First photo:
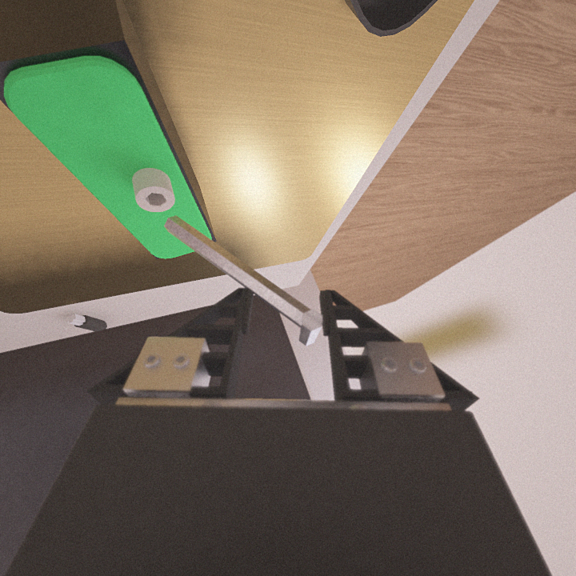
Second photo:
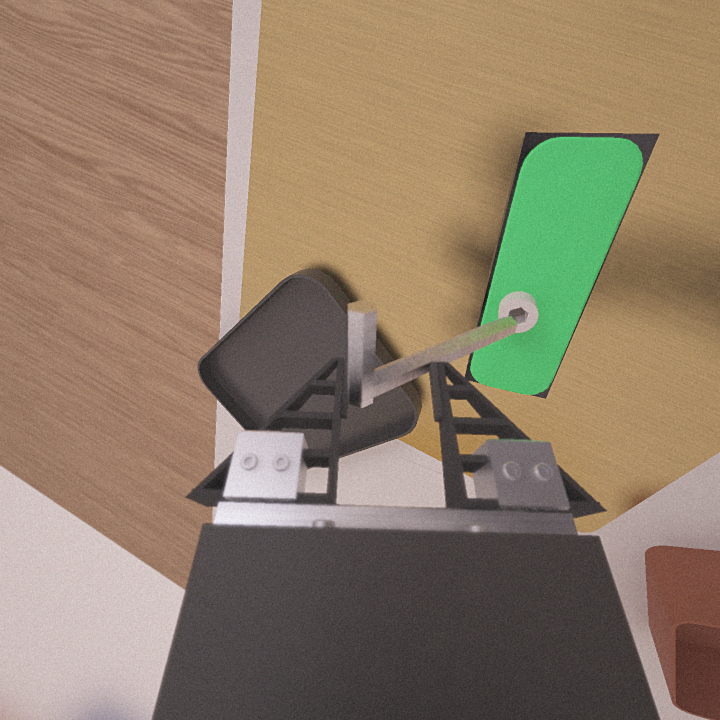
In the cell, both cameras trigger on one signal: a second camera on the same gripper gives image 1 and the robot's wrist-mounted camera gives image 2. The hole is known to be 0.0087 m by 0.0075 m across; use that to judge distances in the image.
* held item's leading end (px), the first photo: (171, 223)
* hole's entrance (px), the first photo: (156, 200)
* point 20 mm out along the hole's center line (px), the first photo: (164, 235)
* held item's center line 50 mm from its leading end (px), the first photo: (258, 285)
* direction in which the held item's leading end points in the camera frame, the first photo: [-0.80, -0.55, 0.23]
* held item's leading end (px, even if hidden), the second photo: (509, 324)
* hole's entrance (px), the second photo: (517, 316)
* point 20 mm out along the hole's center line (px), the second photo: (518, 335)
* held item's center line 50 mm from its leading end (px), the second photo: (422, 361)
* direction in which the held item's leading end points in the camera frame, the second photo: [0.82, -0.31, 0.49]
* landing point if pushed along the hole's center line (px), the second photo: (509, 312)
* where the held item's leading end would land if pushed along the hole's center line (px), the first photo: (165, 199)

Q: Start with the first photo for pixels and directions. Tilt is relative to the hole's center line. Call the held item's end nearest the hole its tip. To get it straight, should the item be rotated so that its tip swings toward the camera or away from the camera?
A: Toward the camera

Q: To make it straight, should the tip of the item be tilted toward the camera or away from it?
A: The tip should be tilted 11° toward the camera.

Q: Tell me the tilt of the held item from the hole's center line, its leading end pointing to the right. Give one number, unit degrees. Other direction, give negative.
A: -31

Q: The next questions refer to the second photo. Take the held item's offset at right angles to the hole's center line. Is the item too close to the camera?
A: Yes.

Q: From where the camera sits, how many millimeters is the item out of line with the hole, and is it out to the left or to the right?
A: 3.4 mm, to the left

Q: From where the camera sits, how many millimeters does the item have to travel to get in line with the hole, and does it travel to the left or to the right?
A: 3.4 mm, to the right
